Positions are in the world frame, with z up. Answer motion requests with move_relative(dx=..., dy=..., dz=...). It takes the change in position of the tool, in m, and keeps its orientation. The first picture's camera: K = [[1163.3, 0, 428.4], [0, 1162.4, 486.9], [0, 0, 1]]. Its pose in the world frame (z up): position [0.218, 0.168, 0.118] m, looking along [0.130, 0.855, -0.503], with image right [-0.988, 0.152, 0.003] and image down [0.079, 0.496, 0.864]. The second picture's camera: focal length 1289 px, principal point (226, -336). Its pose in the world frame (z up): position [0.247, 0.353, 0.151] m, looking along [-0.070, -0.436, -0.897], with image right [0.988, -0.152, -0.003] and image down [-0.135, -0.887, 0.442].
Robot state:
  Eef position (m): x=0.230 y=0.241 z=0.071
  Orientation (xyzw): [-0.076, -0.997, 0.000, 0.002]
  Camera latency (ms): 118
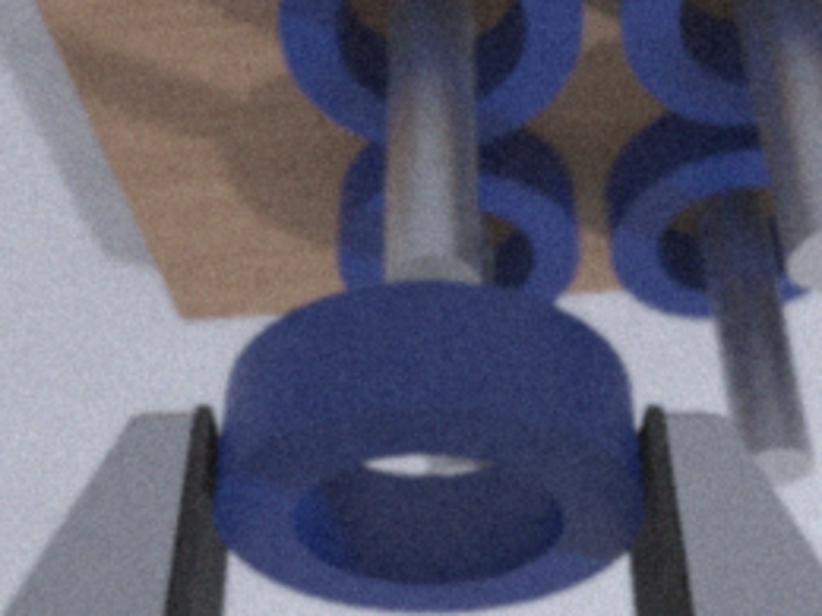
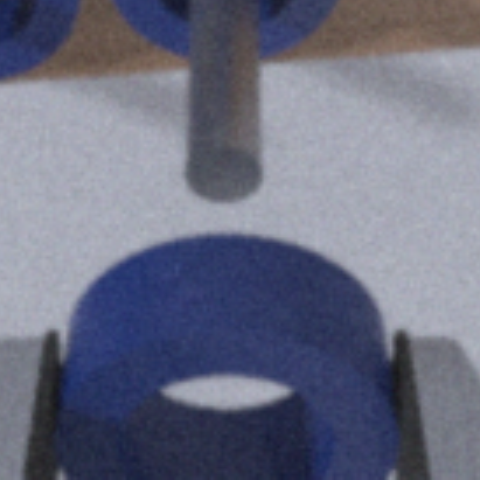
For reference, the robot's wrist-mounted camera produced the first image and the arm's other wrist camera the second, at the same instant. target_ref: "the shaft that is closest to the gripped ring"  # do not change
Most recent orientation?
[-0.076, -0.997, 0.000, 0.002]
